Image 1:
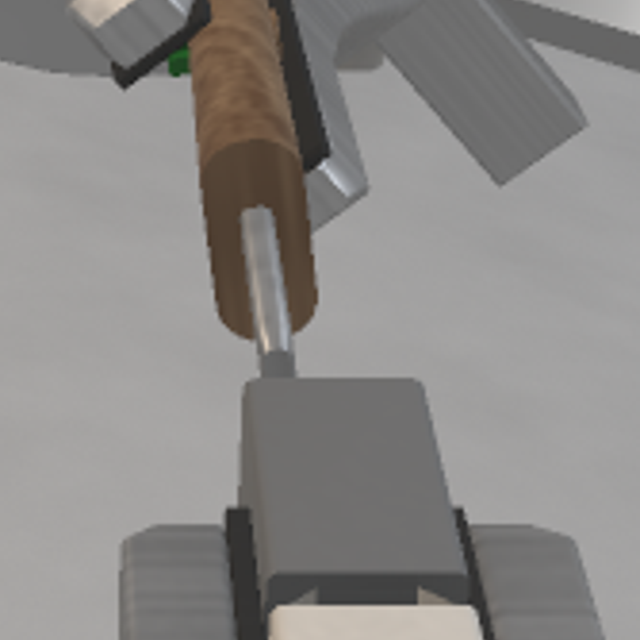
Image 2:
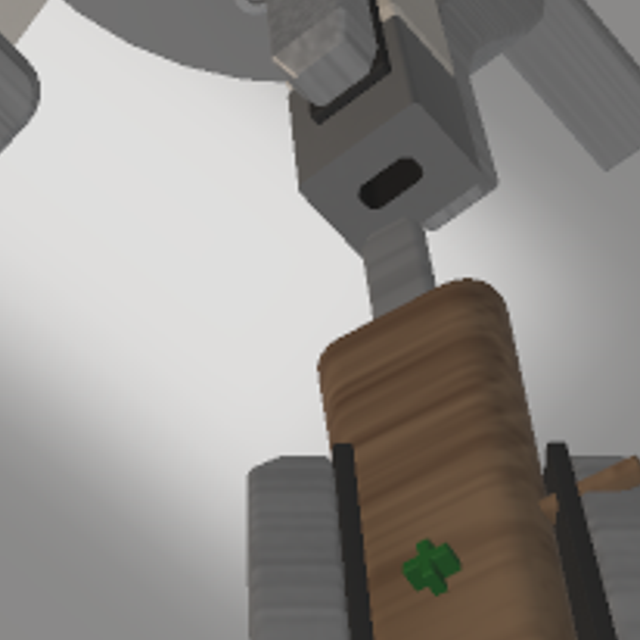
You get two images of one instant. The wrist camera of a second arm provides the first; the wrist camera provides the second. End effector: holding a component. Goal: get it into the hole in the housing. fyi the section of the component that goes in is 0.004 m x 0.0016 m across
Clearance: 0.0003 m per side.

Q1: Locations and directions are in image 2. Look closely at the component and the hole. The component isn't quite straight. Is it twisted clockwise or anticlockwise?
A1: clockwise
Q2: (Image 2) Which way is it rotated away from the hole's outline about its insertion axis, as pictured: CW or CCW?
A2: CW
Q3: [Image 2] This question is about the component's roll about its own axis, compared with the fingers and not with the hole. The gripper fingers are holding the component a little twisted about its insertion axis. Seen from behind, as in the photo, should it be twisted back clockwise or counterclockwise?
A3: Clockwise
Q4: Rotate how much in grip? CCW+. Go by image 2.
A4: -32°
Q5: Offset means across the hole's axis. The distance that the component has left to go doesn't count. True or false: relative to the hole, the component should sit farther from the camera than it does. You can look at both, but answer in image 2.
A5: True
